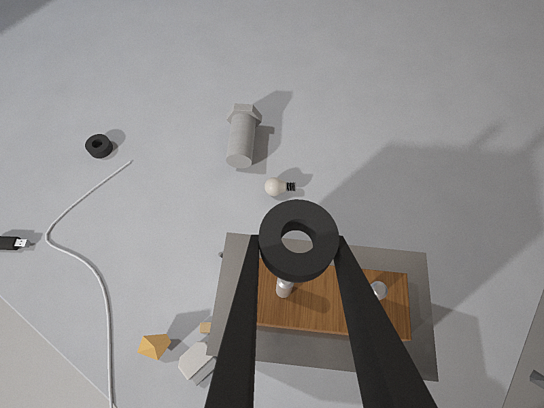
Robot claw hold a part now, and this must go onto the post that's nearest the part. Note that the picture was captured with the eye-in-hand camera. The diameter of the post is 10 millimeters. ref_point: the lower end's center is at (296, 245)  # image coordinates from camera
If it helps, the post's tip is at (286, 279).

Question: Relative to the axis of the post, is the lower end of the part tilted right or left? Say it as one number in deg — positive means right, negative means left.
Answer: 0
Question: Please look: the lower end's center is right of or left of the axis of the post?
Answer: right
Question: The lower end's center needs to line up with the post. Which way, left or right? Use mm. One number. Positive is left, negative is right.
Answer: 0.9
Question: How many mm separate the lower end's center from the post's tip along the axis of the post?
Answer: Hard to tell from nearly end-on: about 51 to 71 mm. A side view would help.
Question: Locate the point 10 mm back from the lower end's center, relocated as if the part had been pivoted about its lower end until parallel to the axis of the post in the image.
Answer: (298, 237)
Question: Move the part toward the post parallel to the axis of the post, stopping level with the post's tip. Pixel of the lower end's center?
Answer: (287, 278)
